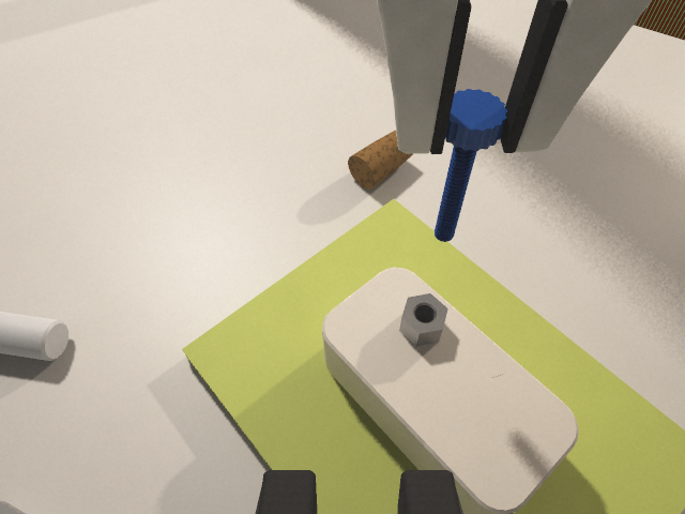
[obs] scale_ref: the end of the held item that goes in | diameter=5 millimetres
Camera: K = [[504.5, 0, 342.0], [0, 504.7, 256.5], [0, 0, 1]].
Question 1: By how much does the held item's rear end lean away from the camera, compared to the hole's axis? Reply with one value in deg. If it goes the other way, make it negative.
0
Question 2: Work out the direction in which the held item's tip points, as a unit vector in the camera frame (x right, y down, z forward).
[0.01, 0.57, 0.82]
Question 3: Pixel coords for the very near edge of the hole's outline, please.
(422,321)
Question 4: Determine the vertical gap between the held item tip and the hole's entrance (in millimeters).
40 mm
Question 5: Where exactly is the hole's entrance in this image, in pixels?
(425,312)
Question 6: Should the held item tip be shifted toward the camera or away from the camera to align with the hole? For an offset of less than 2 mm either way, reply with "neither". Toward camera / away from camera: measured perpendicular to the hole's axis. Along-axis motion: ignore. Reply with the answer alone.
neither
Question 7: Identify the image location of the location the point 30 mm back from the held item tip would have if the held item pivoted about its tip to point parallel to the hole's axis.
(466,144)
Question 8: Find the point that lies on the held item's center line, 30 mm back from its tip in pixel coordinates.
(466,144)
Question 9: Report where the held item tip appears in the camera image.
(443,234)
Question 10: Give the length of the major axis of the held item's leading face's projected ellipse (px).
19 px
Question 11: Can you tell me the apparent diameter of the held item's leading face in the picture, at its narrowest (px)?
15 px
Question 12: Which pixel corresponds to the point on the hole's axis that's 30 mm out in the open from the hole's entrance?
(438,259)
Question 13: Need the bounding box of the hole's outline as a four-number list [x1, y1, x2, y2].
[415, 304, 435, 321]
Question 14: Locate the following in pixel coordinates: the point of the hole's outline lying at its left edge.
(415,310)
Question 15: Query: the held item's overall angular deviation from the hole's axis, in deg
0 degrees
